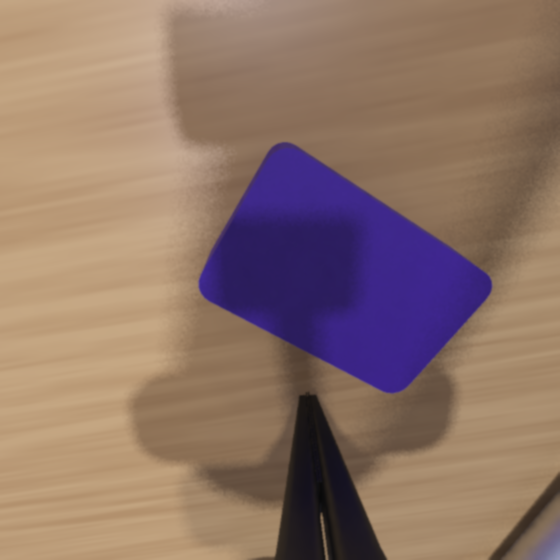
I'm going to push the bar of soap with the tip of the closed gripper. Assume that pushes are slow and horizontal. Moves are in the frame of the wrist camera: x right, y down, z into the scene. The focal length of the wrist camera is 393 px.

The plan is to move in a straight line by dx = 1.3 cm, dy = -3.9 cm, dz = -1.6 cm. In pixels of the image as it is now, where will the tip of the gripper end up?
[347, 310]

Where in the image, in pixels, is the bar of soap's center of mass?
[340, 272]

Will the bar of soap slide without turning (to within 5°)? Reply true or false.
false
